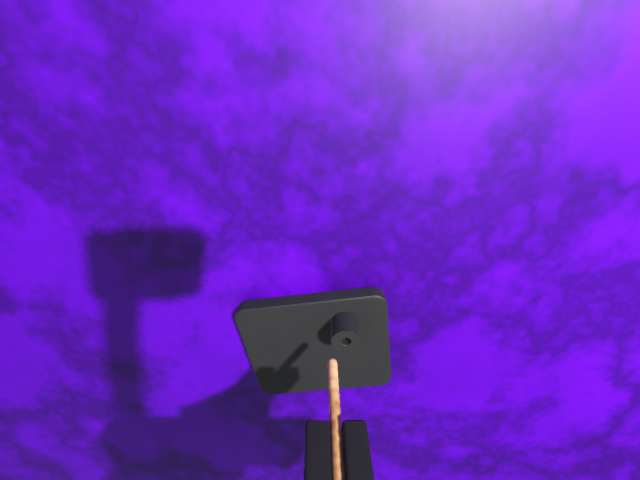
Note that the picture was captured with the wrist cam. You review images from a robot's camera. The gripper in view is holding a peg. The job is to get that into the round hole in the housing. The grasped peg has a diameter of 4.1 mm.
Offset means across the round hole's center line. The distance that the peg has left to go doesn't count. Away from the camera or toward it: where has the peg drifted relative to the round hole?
Toward it

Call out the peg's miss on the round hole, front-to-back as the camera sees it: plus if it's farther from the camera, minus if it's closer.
-2.0 mm

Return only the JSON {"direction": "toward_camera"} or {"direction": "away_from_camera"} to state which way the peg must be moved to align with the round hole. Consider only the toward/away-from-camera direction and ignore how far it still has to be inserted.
{"direction": "away_from_camera"}

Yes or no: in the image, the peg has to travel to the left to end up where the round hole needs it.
No

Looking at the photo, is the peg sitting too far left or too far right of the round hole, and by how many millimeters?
Too far left, 6.8 mm

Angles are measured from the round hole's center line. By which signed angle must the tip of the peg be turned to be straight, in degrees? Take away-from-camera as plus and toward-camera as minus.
+3°

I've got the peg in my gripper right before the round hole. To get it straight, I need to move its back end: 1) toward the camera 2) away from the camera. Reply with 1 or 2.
1
